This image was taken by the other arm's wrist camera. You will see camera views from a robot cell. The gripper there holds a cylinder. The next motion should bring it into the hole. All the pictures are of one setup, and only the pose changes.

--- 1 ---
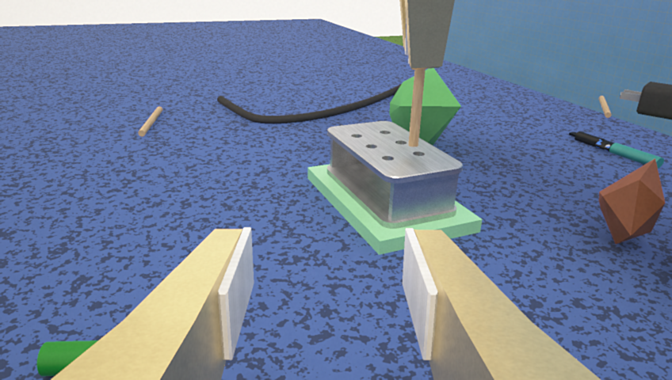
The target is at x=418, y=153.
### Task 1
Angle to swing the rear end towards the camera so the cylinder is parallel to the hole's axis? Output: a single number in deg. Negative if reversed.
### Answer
1

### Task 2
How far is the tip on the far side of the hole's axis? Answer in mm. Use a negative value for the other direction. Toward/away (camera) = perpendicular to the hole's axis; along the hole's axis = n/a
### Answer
-1

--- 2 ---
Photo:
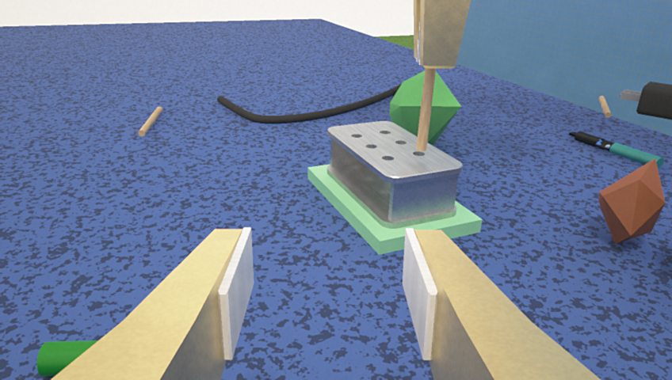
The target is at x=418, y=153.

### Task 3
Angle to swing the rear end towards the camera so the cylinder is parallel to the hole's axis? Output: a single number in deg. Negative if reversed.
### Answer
-4

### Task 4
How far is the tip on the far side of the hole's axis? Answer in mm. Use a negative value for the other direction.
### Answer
-7

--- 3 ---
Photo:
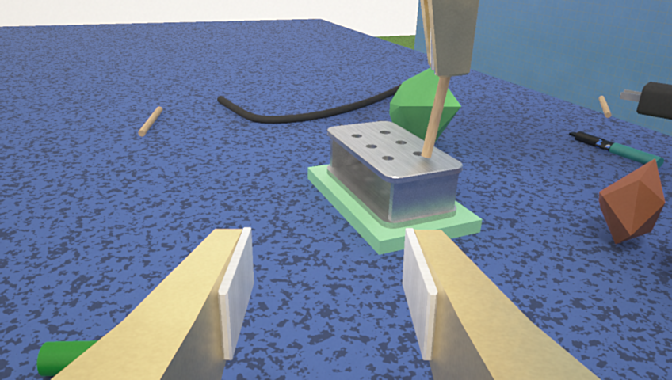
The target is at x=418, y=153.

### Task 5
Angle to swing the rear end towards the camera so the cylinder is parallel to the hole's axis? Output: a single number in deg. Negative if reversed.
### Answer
4

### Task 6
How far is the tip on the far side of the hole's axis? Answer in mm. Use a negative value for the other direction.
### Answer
-7

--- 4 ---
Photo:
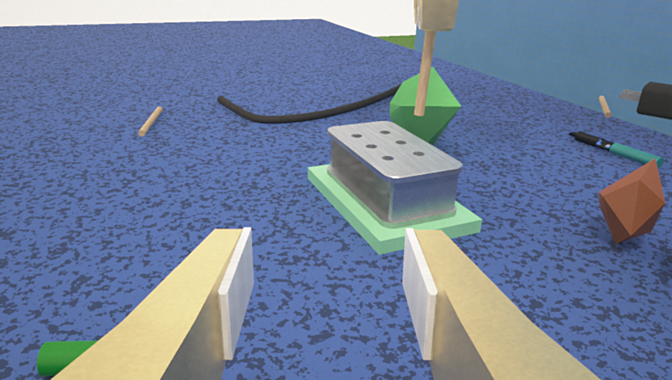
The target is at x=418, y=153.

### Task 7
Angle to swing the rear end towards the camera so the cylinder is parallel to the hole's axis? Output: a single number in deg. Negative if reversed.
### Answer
1

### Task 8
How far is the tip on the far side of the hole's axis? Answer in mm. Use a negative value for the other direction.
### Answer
8

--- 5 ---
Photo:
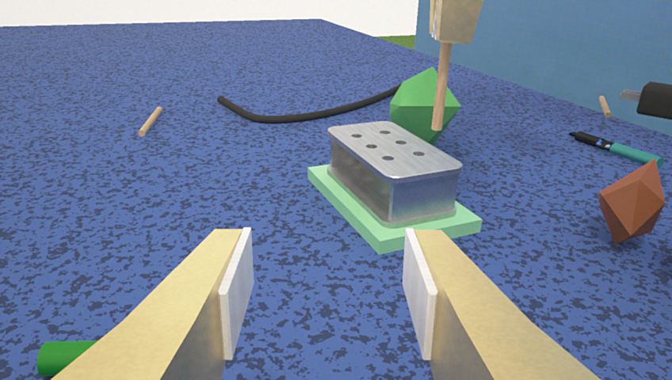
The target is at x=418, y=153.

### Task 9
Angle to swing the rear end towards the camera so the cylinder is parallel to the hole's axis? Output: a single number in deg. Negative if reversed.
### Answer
-1

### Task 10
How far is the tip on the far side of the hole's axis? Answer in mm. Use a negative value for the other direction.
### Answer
-5

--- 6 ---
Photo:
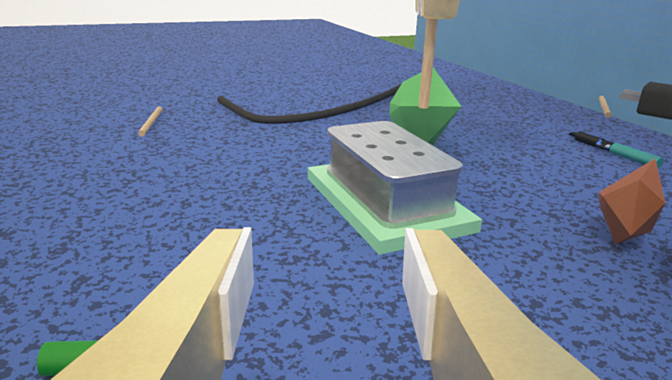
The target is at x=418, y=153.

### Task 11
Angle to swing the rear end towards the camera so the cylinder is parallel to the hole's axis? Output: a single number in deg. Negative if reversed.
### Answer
0

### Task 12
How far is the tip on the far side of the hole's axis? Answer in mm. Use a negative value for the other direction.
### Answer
0

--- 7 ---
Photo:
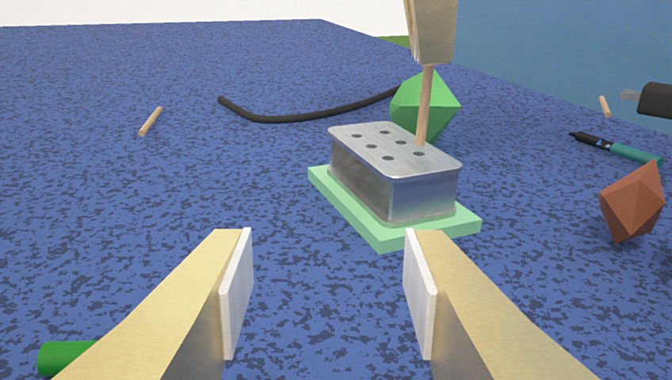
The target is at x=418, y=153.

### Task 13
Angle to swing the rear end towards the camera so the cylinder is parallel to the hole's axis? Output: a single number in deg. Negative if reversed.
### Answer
-3

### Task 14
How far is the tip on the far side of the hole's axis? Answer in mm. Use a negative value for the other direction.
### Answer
0
